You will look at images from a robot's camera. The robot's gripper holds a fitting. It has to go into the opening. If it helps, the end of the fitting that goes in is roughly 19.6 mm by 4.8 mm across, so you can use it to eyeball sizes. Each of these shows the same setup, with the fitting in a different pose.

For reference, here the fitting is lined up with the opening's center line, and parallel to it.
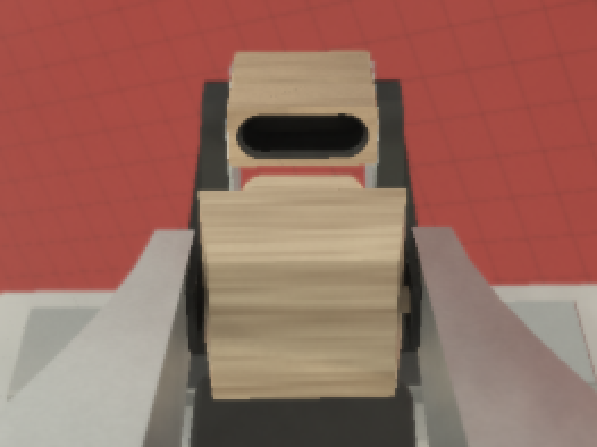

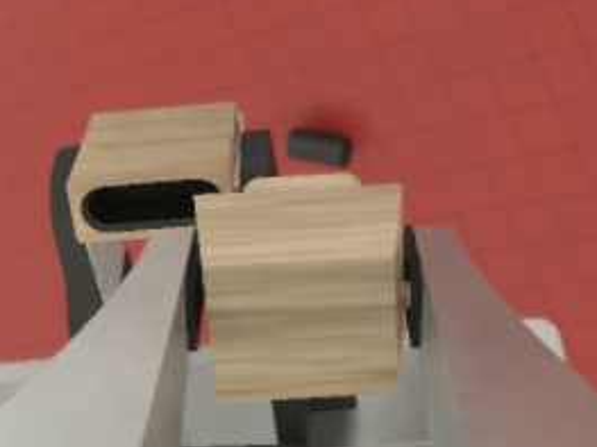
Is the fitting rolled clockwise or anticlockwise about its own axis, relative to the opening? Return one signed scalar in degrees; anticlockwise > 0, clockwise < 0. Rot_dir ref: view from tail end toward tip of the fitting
-2
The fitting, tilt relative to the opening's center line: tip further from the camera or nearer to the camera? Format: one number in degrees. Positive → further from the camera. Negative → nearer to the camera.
0
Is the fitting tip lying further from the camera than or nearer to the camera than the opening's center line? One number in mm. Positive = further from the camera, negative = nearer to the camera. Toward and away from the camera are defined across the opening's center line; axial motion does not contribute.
-6.5
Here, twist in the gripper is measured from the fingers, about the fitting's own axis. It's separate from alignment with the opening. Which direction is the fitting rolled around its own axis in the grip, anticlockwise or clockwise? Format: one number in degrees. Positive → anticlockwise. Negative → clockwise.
3
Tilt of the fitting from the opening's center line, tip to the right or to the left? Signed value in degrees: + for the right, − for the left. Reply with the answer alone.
0

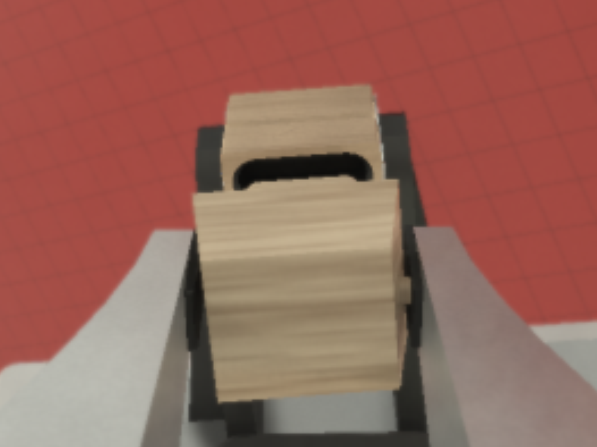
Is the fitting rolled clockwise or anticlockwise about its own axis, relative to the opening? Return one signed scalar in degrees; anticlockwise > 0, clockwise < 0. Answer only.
0
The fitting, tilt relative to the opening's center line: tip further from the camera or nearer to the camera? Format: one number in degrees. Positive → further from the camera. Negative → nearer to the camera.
0
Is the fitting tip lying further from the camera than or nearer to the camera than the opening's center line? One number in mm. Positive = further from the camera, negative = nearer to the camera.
-0.1
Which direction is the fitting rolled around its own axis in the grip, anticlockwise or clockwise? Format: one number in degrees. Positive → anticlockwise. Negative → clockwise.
4
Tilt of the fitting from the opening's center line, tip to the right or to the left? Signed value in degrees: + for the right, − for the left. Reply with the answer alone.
0

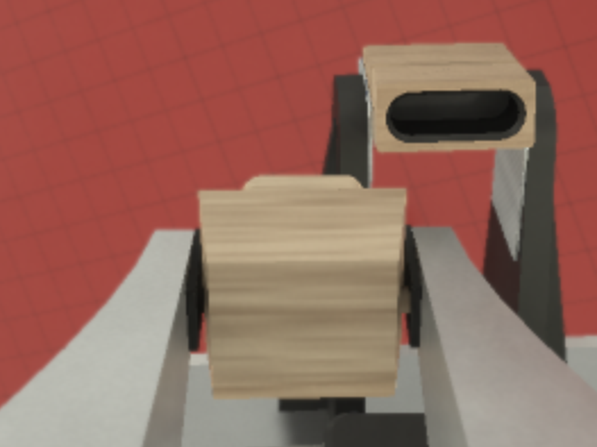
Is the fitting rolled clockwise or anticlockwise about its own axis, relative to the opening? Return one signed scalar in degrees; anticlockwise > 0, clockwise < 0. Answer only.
0
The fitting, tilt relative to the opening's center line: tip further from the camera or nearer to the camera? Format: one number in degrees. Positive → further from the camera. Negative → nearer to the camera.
-8
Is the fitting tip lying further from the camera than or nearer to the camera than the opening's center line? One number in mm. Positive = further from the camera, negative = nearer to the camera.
2.5
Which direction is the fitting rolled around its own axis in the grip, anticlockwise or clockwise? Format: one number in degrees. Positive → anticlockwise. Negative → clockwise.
0
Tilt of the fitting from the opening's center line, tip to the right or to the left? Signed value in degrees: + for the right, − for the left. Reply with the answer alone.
5

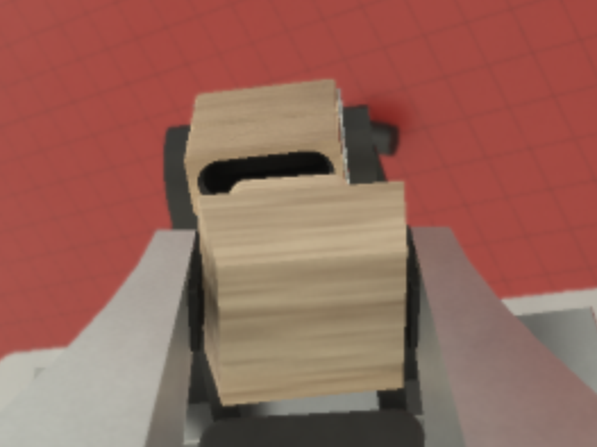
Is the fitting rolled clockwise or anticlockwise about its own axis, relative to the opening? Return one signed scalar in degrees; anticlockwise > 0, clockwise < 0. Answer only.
-7
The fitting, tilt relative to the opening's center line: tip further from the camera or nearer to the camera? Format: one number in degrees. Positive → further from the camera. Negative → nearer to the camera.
1
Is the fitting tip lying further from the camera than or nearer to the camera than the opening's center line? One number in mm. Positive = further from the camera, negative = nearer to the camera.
-3.0
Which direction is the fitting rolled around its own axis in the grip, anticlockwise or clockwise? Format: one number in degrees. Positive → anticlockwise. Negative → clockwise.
0
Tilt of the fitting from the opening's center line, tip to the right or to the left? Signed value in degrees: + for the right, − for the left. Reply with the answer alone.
-6

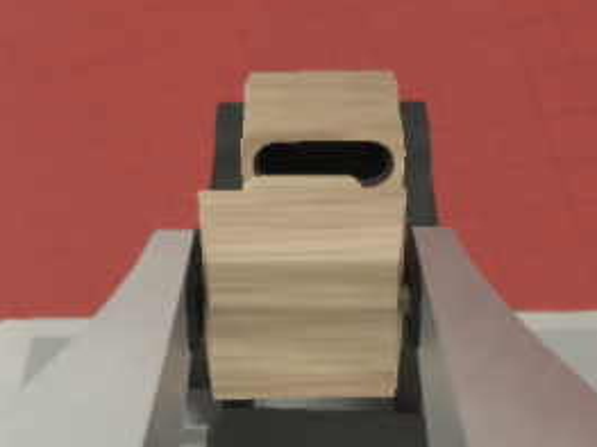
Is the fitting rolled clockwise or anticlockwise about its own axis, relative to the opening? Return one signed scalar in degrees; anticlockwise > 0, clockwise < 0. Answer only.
0
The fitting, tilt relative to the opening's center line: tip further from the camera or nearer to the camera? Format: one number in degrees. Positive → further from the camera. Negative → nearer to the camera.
0
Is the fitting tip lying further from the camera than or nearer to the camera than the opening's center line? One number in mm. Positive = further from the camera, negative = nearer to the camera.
1.6
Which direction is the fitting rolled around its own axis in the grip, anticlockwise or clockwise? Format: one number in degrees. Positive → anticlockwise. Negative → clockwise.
0
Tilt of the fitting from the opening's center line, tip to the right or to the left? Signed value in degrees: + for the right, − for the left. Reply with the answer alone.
0
